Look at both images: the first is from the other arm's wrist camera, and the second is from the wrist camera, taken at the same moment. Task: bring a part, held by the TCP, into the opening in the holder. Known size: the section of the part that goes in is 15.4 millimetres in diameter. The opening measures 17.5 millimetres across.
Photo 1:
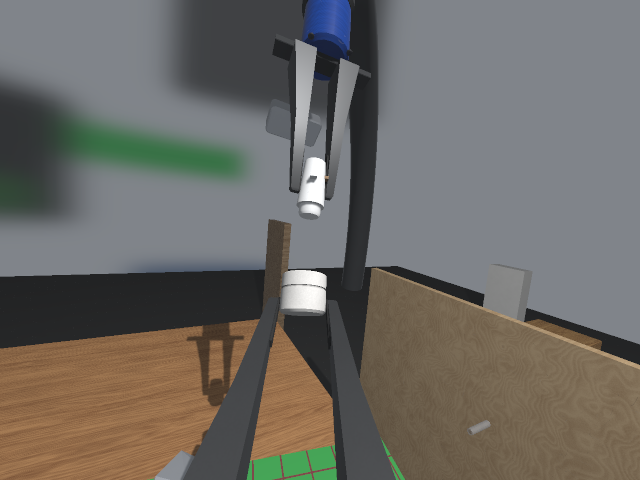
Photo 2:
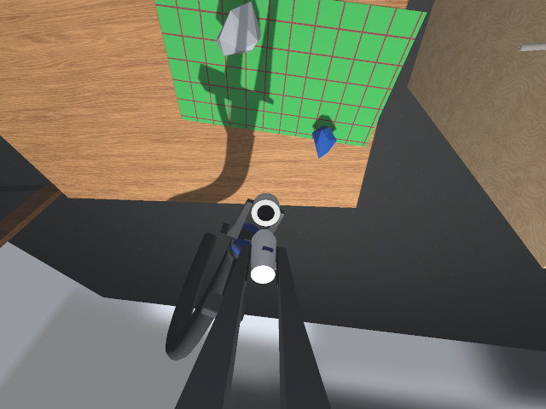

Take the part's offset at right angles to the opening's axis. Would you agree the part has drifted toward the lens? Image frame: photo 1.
Yes
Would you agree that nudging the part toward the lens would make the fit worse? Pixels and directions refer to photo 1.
Yes
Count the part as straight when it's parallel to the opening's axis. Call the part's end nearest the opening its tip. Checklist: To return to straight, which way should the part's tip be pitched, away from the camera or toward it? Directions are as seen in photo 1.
The tip should be pitched 7° toward the camera.
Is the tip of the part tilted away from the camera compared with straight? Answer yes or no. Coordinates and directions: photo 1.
yes
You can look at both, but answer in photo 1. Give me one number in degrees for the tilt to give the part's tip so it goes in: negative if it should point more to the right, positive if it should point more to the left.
-3°
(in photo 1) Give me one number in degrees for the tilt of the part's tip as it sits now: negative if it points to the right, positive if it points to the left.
+3°
